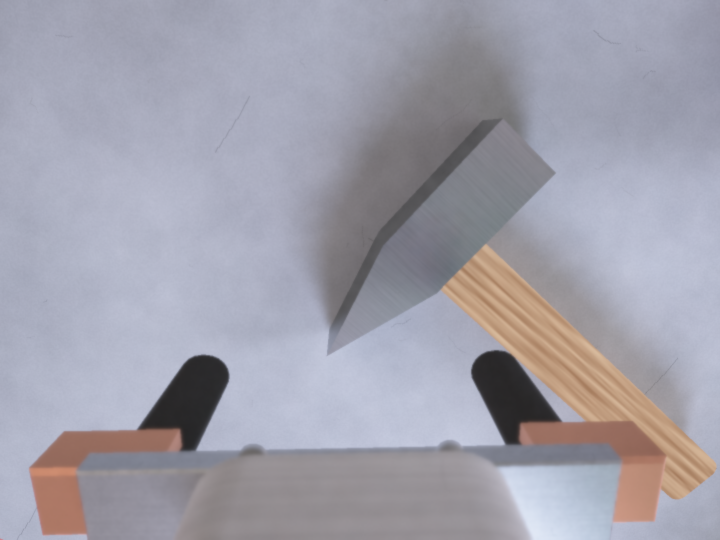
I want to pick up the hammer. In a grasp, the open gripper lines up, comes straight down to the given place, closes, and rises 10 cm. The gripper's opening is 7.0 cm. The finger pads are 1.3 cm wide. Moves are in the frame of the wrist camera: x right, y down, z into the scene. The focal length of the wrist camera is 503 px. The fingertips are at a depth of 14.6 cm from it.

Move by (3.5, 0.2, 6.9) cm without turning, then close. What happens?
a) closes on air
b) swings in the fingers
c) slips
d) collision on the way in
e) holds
d

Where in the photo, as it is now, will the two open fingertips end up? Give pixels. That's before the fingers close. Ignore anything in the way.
(353, 346) and (517, 344)

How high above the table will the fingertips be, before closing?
0.8 cm

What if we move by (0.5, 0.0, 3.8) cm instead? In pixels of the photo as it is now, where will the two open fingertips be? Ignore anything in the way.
(271, 353) and (462, 350)

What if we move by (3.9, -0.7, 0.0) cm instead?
(365, 350) and (604, 346)

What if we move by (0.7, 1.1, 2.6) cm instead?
(269, 390) and (474, 387)

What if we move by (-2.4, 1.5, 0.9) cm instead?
(157, 418) and (386, 414)

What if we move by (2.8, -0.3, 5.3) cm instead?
(335, 338) and (512, 335)

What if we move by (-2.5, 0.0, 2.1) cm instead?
(170, 361) and (382, 358)

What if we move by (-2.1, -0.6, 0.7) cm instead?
(164, 350) and (396, 346)
